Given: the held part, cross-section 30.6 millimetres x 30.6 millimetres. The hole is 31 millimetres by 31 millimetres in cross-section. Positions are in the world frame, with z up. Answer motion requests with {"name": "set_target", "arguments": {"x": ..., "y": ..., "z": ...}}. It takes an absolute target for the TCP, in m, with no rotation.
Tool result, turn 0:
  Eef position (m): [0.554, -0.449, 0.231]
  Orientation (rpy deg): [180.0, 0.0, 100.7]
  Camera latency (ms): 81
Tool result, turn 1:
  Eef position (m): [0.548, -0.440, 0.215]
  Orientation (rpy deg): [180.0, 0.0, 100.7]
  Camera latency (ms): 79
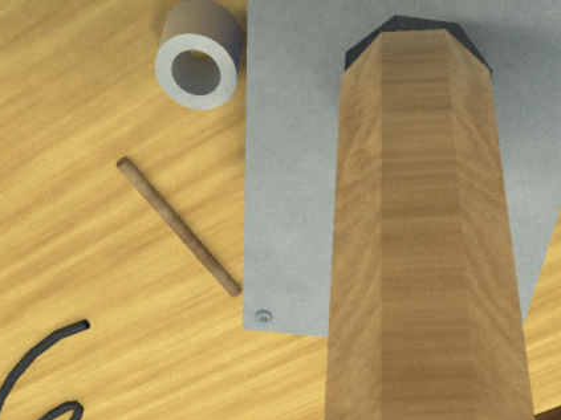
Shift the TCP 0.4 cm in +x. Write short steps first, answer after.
Now at [0.548, -0.440, 0.215]
Move by [0.004, 0.000, 0.000]
x: 0.548 + 0.004 = 0.552
y: -0.440 + 0.000 = -0.440
z: 0.215 + 0.000 = 0.215
Answer: {"name": "set_target", "arguments": {"x": 0.552, "y": -0.440, "z": 0.215}}
